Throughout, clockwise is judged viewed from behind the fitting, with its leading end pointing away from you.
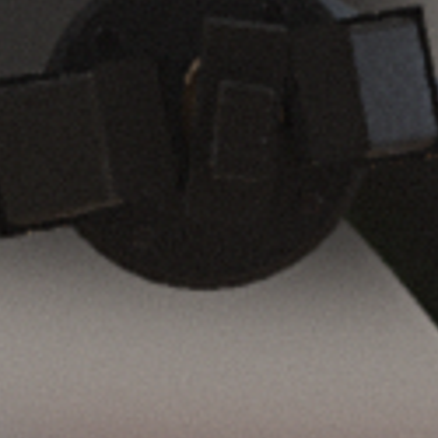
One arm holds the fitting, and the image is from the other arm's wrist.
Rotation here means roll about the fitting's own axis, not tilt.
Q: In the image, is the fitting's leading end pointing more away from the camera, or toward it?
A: Toward
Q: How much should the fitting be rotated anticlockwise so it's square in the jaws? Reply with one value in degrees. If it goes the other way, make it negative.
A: -16
